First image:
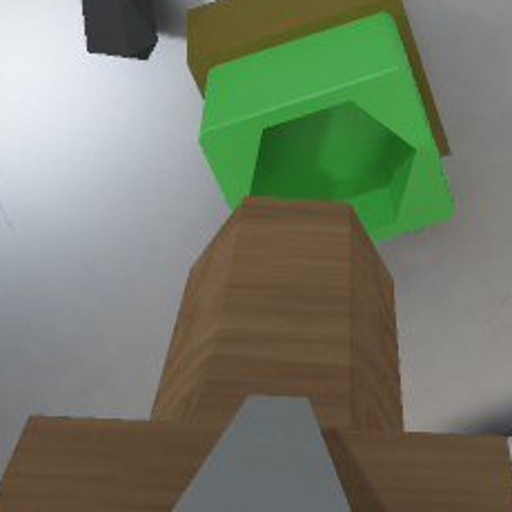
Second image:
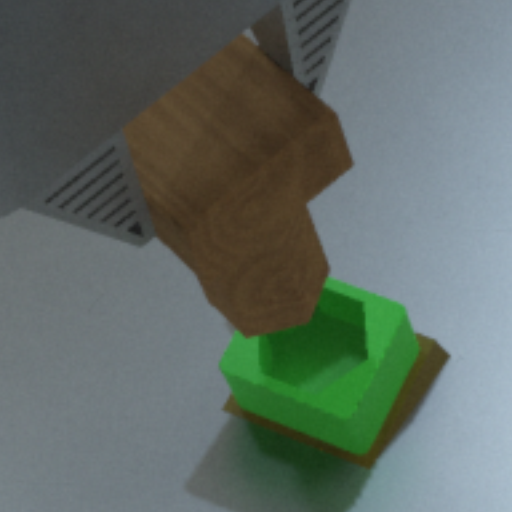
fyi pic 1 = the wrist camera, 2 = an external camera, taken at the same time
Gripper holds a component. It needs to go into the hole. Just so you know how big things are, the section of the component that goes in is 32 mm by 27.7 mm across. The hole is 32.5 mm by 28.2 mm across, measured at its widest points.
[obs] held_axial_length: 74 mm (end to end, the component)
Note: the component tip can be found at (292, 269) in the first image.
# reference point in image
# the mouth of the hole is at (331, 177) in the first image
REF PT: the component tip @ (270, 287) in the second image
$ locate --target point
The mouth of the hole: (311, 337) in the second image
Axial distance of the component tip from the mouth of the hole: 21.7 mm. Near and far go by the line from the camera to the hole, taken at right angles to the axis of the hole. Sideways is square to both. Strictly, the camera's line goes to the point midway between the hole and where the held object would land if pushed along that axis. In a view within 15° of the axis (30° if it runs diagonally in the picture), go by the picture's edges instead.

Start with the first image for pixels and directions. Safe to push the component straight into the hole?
No. Tilt the component's tail end 5° right and 4° to the far side, pivoting on its leading end. Roll it 22° counterclockwise, as seen from its tail end. Shift the component 8 mm right and 1 mm to the near side. Then guide it straight in.
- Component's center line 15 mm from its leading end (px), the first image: (286, 337)
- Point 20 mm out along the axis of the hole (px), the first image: (339, 250)
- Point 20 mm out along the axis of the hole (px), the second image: (296, 303)
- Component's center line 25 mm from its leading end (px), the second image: (247, 233)
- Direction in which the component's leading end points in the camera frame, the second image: [0.24, 0.56, 0.79]
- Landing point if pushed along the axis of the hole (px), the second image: (286, 325)
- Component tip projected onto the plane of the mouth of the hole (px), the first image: (290, 187)
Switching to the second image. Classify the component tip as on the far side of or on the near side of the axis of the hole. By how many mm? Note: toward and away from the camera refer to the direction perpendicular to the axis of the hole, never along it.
6 mm to the far side
